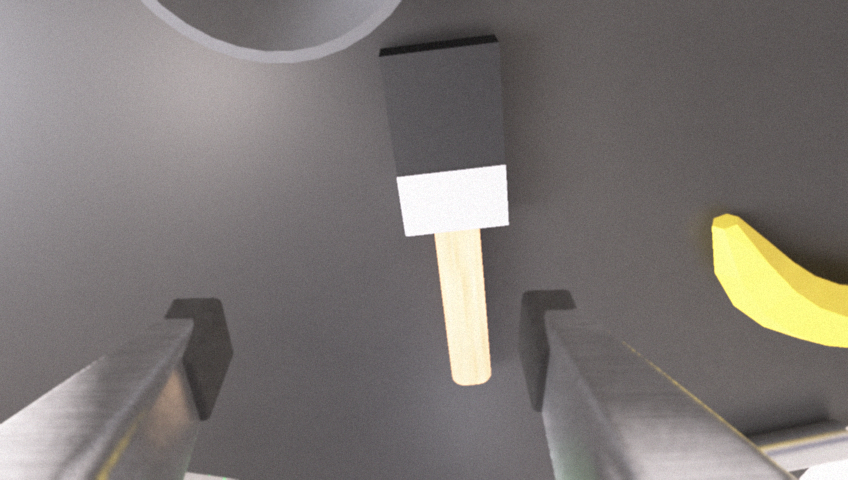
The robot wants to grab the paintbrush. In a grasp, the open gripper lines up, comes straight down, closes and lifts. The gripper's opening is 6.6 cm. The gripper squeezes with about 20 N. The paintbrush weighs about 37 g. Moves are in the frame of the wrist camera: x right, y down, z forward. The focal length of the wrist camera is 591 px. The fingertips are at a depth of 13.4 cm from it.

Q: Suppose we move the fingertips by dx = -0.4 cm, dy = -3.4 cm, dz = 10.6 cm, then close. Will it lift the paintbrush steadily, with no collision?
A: No

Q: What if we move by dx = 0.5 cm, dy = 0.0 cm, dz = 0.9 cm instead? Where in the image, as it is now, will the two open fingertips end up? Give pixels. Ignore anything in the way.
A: [263, 323] and [535, 316]

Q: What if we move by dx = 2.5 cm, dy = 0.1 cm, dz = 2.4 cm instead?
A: [351, 319] and [598, 313]

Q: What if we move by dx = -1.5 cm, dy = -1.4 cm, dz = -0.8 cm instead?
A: [148, 265] and [456, 258]
